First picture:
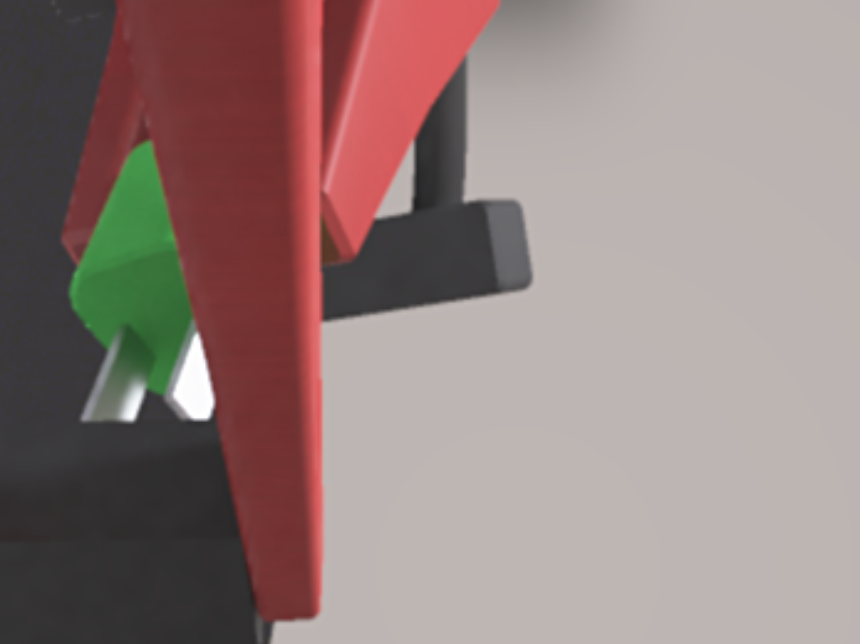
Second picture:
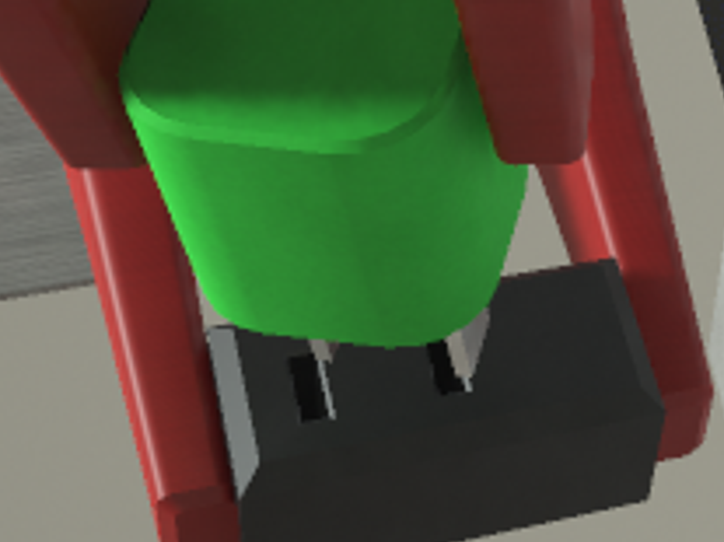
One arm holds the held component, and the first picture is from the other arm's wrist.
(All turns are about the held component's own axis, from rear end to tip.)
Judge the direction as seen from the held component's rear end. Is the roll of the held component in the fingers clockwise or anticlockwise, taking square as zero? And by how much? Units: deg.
Clockwise, 9°
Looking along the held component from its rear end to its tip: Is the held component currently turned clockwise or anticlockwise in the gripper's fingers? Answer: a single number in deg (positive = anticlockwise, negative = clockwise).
-9
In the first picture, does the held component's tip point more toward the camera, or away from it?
Toward
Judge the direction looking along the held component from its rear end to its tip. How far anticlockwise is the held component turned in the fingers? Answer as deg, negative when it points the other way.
-9
